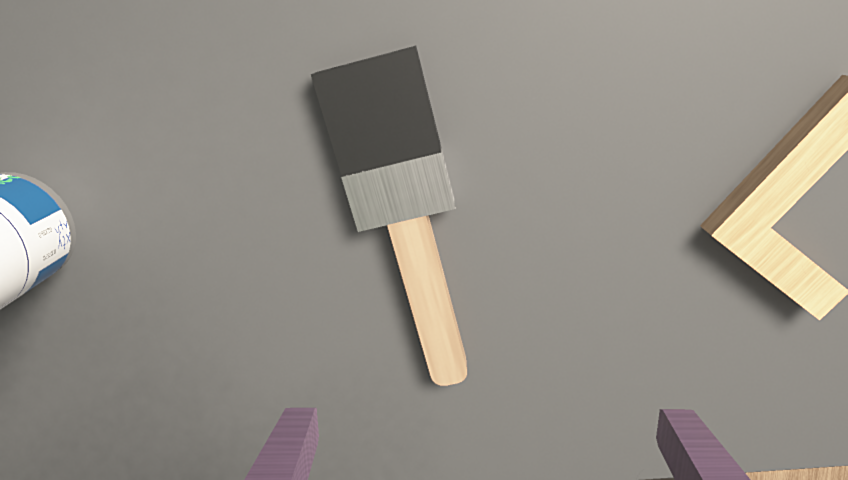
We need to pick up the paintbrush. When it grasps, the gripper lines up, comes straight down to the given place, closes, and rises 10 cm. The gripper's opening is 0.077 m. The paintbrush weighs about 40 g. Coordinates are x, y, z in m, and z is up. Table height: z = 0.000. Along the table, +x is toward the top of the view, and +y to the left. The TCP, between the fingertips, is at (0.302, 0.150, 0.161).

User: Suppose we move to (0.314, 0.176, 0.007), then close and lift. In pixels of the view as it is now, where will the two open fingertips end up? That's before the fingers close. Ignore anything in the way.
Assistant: (321, 194) and (492, 193)

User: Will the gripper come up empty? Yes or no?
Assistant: No
